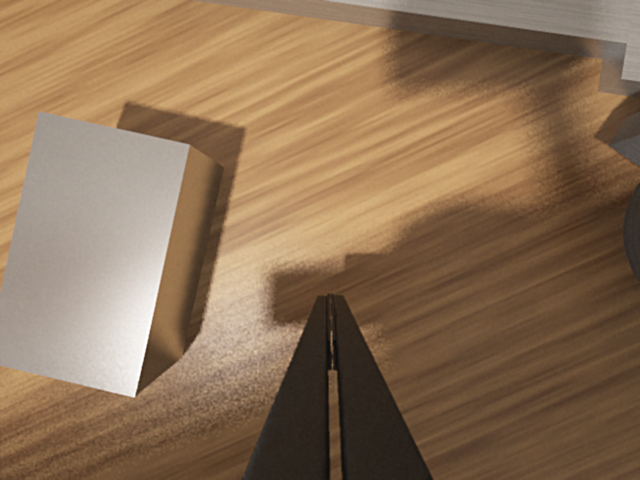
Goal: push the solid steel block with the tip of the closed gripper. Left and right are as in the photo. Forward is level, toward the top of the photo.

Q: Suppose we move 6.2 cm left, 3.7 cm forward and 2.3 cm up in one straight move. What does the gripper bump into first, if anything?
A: Nothing
